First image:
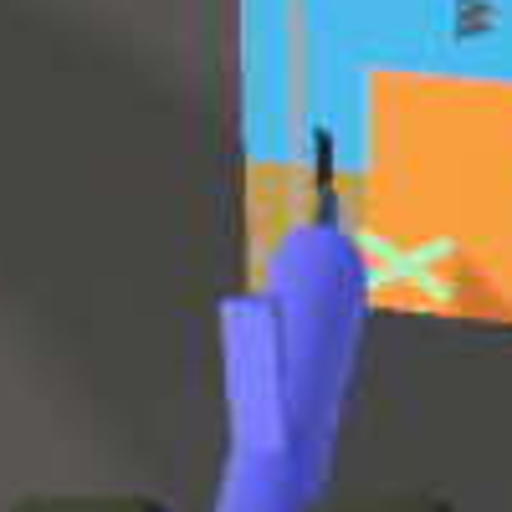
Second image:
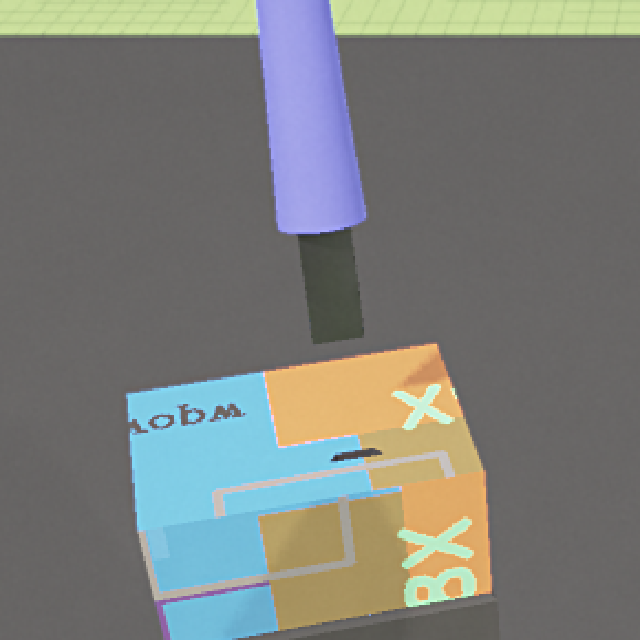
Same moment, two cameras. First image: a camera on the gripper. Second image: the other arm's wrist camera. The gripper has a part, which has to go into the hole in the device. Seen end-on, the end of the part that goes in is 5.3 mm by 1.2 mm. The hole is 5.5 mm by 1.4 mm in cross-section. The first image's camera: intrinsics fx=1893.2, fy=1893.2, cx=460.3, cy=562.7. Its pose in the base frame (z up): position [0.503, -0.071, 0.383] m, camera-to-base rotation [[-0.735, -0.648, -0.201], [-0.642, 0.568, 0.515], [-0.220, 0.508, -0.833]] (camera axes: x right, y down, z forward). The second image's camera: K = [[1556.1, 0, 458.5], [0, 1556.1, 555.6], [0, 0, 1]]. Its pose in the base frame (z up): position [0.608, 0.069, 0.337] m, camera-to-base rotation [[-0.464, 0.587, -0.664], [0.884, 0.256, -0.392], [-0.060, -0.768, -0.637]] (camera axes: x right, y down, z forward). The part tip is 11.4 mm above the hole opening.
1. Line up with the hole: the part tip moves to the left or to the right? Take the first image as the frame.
left
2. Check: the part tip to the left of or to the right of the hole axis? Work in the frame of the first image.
right
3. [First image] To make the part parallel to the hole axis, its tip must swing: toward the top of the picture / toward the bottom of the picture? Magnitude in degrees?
down, 1°
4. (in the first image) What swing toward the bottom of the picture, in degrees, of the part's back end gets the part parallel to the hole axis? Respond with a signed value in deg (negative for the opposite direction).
-1
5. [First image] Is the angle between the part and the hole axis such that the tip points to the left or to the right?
left
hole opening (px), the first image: (323, 159)
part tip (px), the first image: (331, 216)
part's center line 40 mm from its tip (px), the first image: (273, 489)
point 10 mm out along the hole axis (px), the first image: (285, 203)
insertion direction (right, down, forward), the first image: [0.22, -0.51, 0.83]
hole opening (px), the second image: (355, 454)
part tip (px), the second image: (338, 338)
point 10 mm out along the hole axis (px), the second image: (345, 372)
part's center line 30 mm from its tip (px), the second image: (296, 26)
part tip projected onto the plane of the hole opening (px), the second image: (350, 433)
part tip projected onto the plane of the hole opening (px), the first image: (372, 164)
